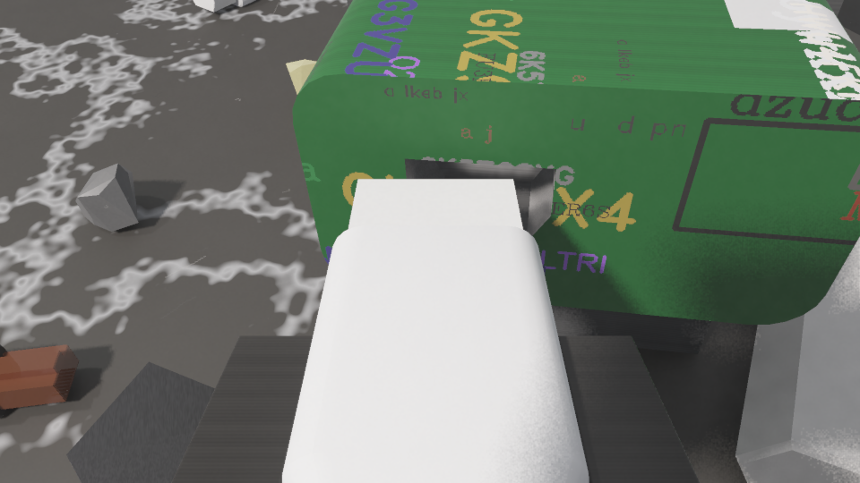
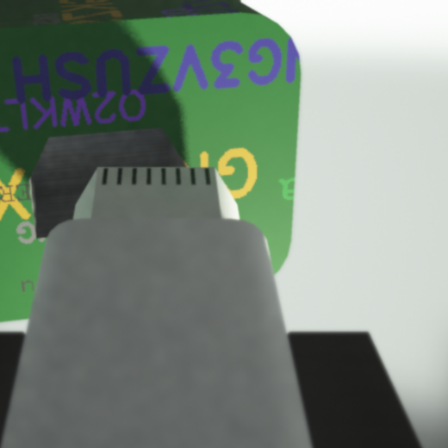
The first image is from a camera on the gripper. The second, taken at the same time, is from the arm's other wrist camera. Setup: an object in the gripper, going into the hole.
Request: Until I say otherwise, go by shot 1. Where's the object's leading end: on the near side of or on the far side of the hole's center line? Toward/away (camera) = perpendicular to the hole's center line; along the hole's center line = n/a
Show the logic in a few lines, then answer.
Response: Shot 1: tip at [435, 221], hole at [478, 203]
Shot 2: tip at [156, 212], hole at [109, 183]
Let g be the gap along the axis, d the offset away from shot 1's camera, and s the offset to the right in shot 1
s ≈ -5.0 mm
In shot 1 it looks 3.2 mm out along the axis: 0.65 g + 0.76 d + 0.03 s = 3.2
In shot 2 it looks 4.7 mm out along the axis: 0.39 g - 0.87 d - 0.3 s = 4.7
Solving: g = 6.2 mm, d = -0.9 mm
=> near side

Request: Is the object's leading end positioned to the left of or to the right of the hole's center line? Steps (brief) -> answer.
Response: Tip at [435, 221], hole at [478, 203]
Gap along the axis ≈ 6.1 mm
Pushed straight in, it lands at [442, 190]
Its miss has a component of 37.6 px left
Scale that way ≈ 7.45 px/mm
Offset = 37.6 / 7.45 = 5.0 mm
=> left

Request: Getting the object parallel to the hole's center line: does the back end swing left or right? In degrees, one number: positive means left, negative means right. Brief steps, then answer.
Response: Tip at [435, 221]
30 mm back along its center line: [435, 406]
If it were straight, that would be at [385, 432]
The difference has a component of 44.3 px right
At about 10.89 px/mm, that's 44.3 / 10.89 = 4.1 mm
Its back end leans asin(4.1 / 30) = 8° that way, so its tip points left
=> 8

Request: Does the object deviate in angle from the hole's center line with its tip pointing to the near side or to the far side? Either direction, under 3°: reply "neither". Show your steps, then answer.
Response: If it were straight, the object would be seen about 43° from end-on
It's seen about 34° from end-on
Its back end leans 43 - 34 = 9° to the near side, so its tip points to the far side
=> far side

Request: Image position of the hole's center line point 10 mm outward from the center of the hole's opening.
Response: [469, 255]

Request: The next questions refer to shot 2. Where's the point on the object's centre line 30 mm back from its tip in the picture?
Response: [156, 414]

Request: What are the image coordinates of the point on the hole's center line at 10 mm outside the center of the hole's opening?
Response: [118, 217]

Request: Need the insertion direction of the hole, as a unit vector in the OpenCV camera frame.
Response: [-0.16, -0.44, 0.88]

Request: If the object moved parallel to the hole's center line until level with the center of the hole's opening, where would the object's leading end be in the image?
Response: [148, 191]
